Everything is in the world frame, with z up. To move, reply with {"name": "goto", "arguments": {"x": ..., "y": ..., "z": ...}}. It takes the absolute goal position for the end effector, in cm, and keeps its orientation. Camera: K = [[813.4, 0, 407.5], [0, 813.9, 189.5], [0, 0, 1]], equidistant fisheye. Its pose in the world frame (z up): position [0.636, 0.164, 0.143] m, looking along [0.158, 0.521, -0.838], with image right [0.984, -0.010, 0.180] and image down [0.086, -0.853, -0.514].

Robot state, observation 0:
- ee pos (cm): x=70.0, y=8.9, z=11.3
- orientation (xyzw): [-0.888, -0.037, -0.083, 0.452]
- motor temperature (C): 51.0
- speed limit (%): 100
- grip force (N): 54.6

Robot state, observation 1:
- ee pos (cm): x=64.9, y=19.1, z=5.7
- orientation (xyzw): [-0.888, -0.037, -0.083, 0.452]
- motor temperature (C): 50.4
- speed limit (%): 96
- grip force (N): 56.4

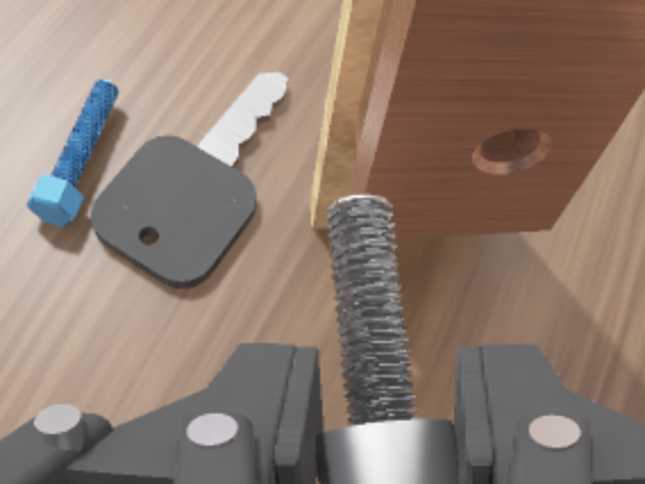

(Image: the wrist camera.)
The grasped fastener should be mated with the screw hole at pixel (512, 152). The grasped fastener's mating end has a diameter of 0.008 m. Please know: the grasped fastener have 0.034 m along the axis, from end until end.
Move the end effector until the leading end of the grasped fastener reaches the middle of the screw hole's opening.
{"name": "goto", "arguments": {"x": 67.1, "y": 20.5, "z": 5.1}}
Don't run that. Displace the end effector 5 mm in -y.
{"name": "goto", "arguments": {"x": 64.9, "y": 18.6, "z": 5.7}}
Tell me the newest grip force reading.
56.4 N
